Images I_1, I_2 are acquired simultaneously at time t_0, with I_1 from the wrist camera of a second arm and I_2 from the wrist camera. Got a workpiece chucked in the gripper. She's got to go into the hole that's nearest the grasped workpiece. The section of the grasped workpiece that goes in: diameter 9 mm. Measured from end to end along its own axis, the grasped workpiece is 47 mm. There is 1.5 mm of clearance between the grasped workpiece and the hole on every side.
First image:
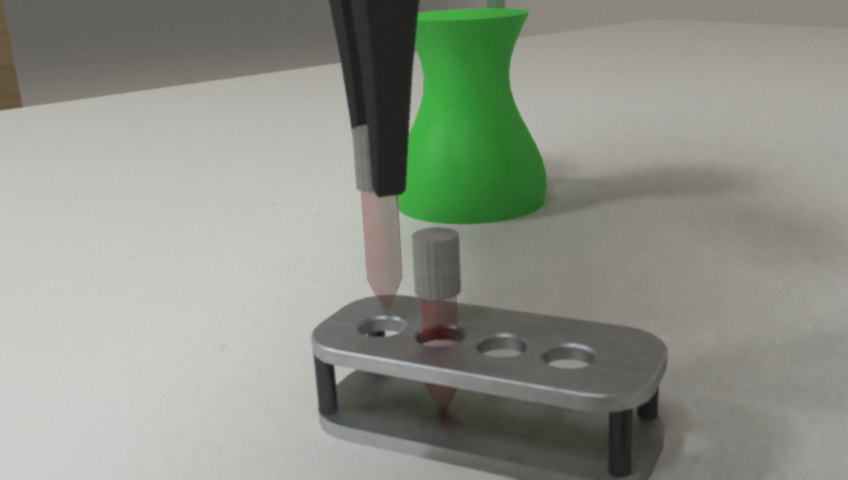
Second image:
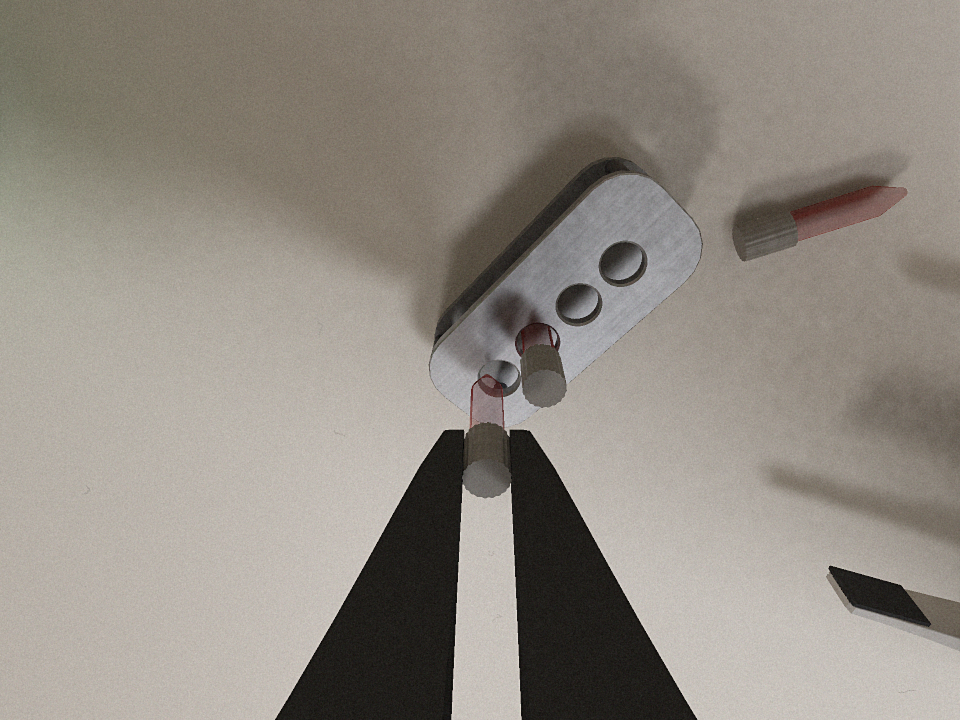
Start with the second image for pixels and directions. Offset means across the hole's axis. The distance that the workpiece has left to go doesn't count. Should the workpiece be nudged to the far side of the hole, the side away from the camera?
Yes

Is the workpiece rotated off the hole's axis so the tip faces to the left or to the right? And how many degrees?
0°

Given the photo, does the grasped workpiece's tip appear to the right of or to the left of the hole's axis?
left

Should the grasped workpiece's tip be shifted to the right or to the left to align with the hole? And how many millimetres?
right, 3.6 mm
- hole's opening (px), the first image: [381, 326]
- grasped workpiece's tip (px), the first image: [386, 306]
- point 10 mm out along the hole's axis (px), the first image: [379, 289]
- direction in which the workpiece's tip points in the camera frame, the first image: [0.04, 0.95, 0.32]
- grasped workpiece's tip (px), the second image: [486, 377]
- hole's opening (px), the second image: [499, 378]
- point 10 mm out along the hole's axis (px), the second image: [499, 396]
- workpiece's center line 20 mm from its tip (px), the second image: [486, 414]
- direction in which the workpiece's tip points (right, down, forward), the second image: [0.01, -0.47, 0.88]
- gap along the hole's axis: 3.4 mm
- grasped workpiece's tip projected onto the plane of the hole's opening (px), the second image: [487, 371]
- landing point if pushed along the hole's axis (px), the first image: [387, 319]
